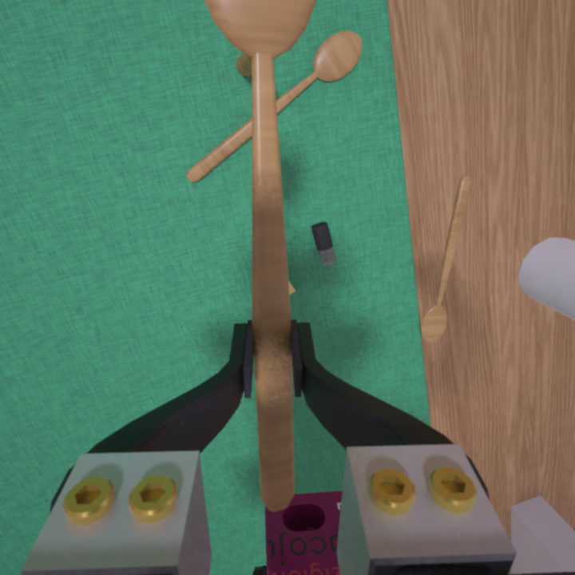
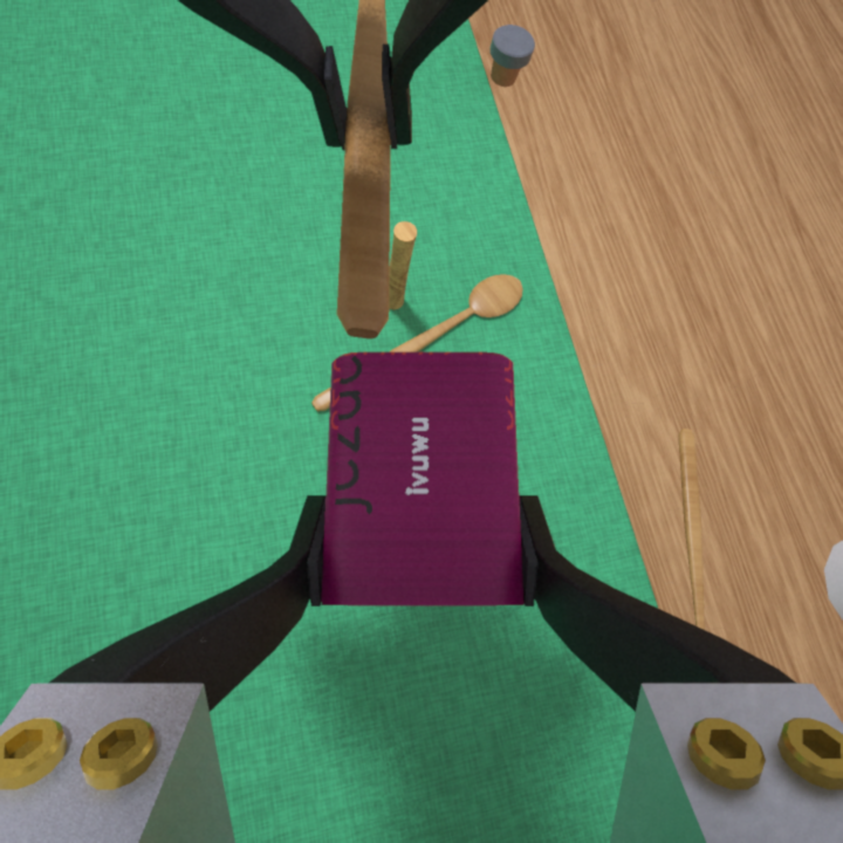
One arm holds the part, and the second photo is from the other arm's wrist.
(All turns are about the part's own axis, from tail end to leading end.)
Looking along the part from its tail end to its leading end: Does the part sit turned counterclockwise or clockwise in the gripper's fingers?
Counterclockwise

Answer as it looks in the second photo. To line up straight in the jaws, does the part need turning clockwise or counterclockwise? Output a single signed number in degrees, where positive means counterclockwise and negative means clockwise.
17.9
